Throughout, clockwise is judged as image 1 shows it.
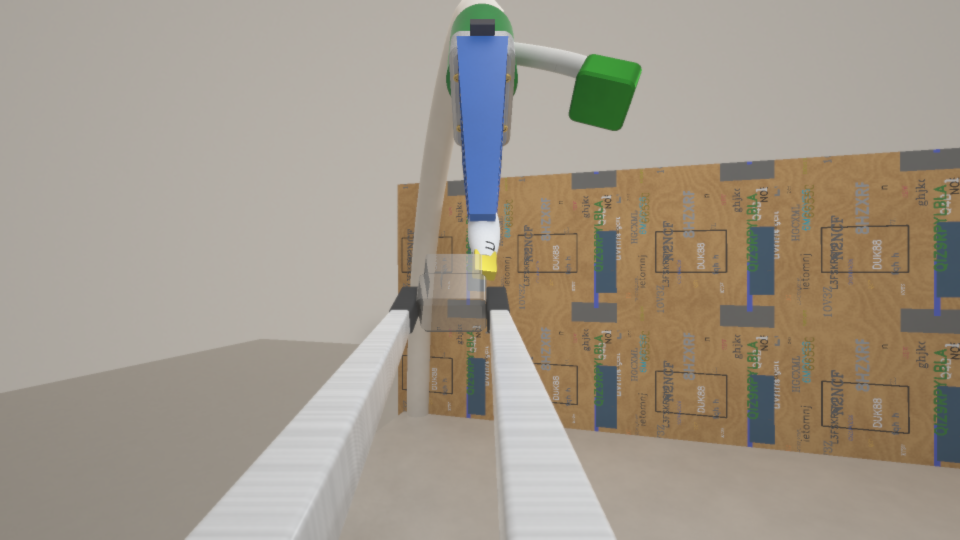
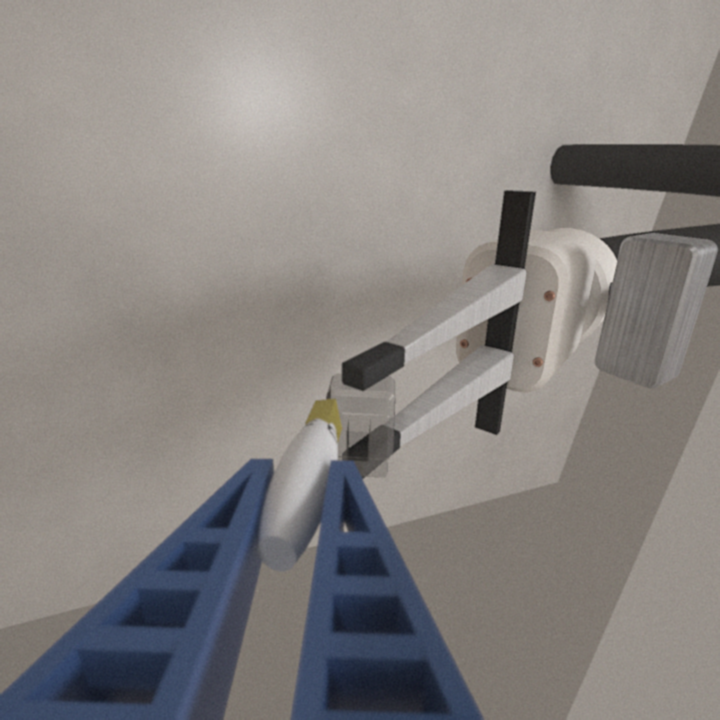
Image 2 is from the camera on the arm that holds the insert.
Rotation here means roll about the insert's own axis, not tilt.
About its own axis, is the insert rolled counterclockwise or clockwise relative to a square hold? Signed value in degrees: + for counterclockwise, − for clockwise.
-10
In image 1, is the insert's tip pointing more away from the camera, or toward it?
Toward
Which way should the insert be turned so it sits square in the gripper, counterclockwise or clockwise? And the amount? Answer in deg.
Counterclockwise, 10 degrees
